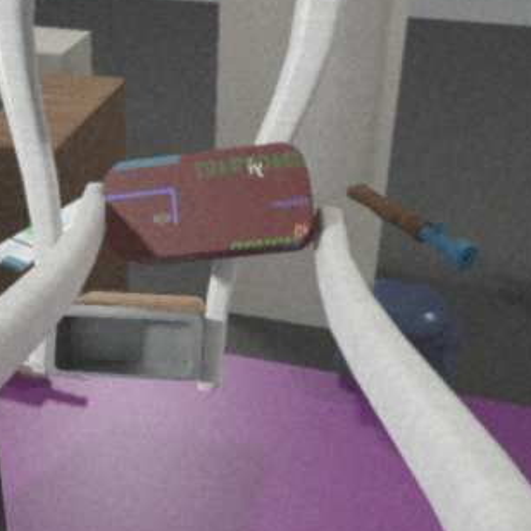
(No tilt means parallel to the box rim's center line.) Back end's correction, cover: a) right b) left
a

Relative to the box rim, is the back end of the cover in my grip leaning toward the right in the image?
No

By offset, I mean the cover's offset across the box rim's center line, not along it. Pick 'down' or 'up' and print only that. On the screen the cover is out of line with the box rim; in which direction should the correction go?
down

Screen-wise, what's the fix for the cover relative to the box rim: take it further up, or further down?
Take it further down on the screen.

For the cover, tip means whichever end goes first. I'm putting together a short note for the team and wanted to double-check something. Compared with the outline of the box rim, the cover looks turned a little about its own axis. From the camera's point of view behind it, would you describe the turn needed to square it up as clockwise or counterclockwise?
Clockwise

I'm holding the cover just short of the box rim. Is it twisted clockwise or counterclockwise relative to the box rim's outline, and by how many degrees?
Counterclockwise, 8 degrees.

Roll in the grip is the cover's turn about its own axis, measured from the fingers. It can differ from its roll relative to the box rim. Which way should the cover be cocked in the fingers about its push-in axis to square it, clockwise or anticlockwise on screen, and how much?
clockwise, 11°

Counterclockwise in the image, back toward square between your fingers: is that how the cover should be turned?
No

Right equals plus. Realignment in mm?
-19 mm

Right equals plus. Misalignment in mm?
19 mm

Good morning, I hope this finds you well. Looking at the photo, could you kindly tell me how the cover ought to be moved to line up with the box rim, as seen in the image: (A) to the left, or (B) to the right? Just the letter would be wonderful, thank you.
A

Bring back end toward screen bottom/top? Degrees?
Toward screen bottom, 5°

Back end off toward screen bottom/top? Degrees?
Toward screen top, 5°

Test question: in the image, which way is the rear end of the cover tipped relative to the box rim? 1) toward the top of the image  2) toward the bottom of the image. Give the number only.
1
